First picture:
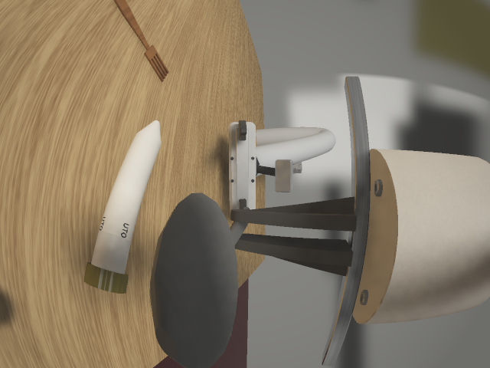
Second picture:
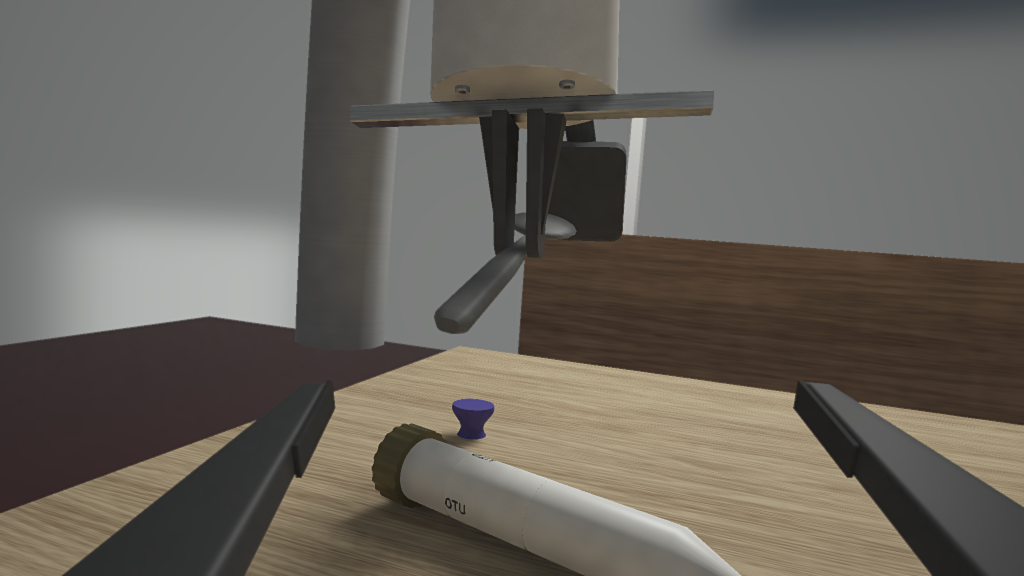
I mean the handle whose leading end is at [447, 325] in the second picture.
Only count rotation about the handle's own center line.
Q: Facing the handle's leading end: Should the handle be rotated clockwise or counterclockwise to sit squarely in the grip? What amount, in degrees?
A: counterclockwise, 13°

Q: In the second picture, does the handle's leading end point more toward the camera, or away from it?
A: toward

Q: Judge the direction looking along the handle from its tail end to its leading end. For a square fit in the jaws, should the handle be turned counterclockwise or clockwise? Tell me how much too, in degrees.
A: clockwise, 13°
